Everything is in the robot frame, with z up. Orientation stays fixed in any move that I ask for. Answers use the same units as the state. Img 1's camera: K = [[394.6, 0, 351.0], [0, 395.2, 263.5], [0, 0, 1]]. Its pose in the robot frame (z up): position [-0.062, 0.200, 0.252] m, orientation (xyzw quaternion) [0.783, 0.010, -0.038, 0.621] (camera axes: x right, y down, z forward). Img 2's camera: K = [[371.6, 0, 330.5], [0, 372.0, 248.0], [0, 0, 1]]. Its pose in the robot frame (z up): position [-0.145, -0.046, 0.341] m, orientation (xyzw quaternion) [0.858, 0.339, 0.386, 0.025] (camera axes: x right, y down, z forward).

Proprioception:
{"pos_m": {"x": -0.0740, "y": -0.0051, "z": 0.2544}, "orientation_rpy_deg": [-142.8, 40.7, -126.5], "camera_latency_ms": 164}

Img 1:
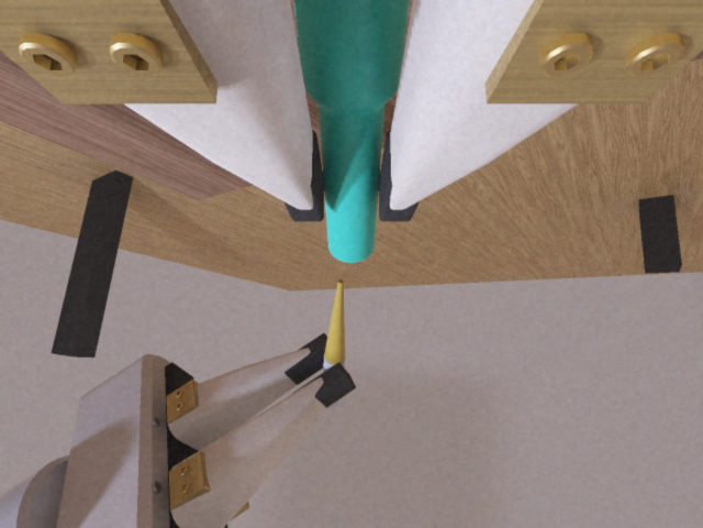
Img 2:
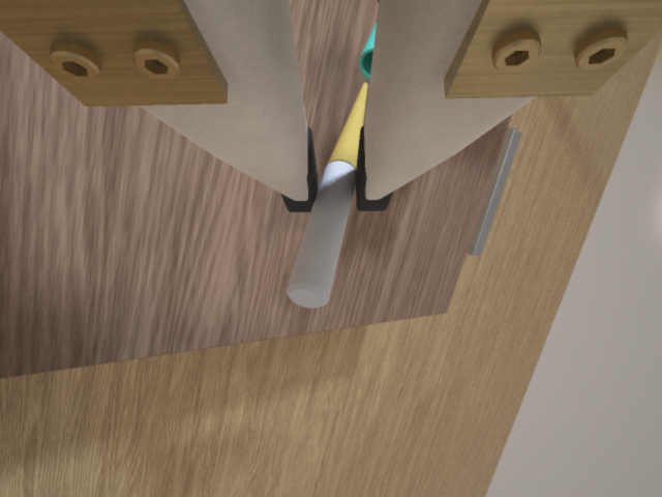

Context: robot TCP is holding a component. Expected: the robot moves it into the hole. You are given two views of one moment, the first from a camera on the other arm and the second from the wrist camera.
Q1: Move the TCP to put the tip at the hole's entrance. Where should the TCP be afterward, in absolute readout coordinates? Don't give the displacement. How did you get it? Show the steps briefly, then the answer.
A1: Now at {"x": -0.0740, "y": -0.0051, "z": 0.2544}
Move by {"x": 0.0041, "y": 0.0179, "z": -0.0101}
x: -0.0740 + 0.0041 = -0.0699
y: -0.0051 + 0.0179 = 0.0128
z: 0.2544 - 0.0101 = 0.2443
Answer: {"x": -0.0699, "y": 0.0128, "z": 0.2443}
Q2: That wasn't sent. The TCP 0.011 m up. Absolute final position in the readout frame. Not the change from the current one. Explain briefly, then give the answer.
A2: Now at {"x": -0.0740, "y": -0.0051, "z": 0.2544}
Move by {"x": 0.0000, "y": 0.0000, "z": 0.0110}
x: -0.0740 + 0.0000 = -0.0740
y: -0.0051 + 0.0000 = -0.0051
z: 0.2544 + 0.0110 = 0.2654
Answer: {"x": -0.0740, "y": -0.0051, "z": 0.2654}
